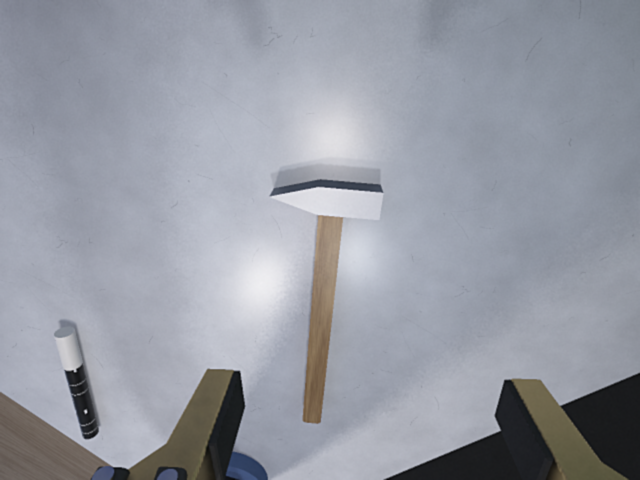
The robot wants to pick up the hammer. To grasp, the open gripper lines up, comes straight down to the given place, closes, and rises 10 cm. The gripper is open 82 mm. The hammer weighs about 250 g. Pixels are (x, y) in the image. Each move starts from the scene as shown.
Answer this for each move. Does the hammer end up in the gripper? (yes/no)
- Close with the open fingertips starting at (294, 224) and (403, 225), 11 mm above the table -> yes
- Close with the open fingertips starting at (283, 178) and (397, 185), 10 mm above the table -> no
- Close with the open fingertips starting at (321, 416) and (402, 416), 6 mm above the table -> no
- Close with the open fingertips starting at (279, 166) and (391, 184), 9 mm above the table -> no
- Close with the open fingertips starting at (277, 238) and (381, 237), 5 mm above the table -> yes
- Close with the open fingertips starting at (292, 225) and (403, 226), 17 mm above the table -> no
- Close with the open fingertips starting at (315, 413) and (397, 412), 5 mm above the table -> no
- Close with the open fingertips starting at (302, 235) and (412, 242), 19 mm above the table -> no
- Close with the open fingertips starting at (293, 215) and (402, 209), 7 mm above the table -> yes
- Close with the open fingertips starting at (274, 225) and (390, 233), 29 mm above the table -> no
